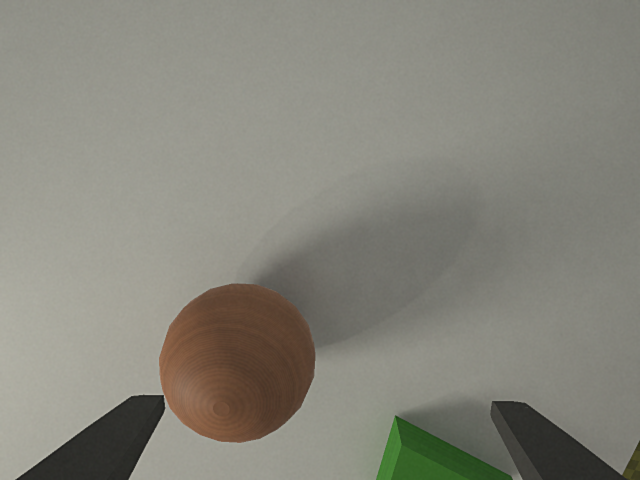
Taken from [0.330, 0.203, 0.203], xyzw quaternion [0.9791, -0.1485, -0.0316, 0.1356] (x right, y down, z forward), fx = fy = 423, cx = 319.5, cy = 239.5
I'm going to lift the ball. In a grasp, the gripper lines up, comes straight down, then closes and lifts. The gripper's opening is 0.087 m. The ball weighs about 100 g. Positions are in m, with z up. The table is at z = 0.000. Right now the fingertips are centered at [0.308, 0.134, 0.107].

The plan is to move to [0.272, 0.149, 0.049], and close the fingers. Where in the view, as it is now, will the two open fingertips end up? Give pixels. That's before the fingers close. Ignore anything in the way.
[121, 299] and [340, 302]

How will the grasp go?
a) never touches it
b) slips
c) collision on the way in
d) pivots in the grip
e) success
a
